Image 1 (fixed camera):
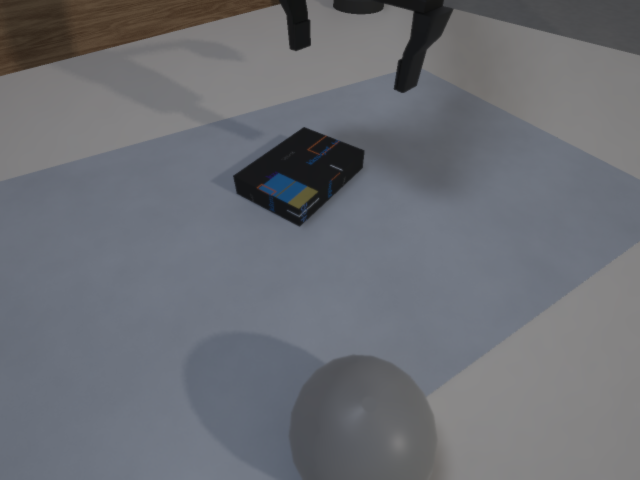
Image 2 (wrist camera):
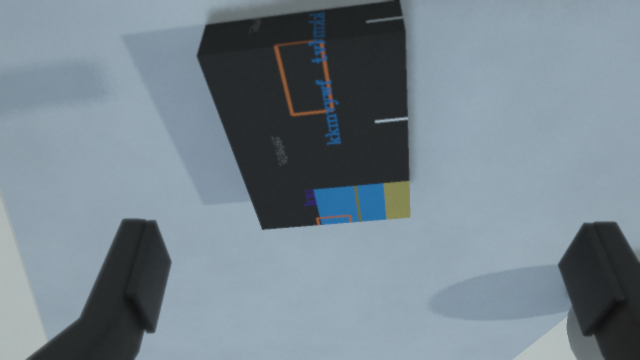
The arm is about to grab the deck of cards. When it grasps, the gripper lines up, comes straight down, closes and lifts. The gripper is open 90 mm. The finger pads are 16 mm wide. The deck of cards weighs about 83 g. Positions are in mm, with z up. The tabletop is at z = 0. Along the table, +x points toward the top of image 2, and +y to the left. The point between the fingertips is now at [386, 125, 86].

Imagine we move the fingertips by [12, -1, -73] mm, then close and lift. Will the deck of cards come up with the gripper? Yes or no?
No

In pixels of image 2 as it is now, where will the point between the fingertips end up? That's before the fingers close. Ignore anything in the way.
[358, 17]

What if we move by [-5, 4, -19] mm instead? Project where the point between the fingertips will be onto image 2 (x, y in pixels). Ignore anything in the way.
[346, 192]

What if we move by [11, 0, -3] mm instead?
[369, 199]

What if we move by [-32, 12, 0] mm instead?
[315, 312]

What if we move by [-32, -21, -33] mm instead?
[421, 216]

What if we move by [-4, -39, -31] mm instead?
[505, 156]

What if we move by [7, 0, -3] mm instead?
[368, 210]
